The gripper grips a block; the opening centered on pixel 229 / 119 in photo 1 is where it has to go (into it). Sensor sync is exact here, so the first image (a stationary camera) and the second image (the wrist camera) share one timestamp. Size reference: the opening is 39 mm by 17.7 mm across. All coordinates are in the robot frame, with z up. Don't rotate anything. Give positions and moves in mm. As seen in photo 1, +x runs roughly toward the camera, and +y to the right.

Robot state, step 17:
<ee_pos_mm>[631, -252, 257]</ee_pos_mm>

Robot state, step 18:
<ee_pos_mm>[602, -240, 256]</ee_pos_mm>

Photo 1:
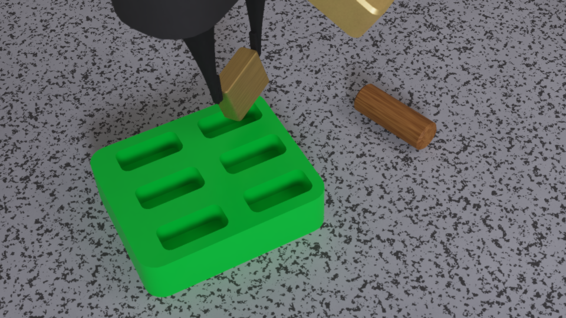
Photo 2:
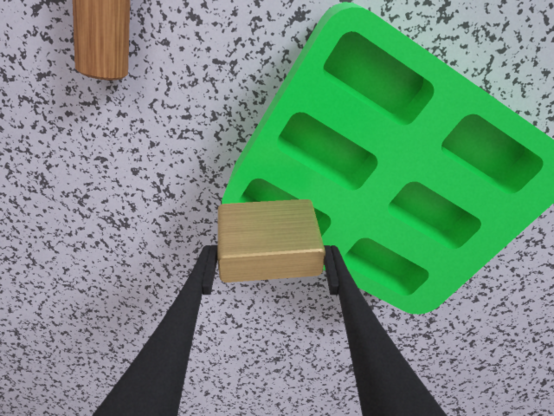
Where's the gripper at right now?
[602, -240, 256]
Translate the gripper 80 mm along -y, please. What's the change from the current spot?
[0, -80, 0]
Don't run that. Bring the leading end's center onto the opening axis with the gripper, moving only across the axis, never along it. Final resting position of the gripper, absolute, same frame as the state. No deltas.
[601, -252, 256]
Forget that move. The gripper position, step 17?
[631, -252, 257]
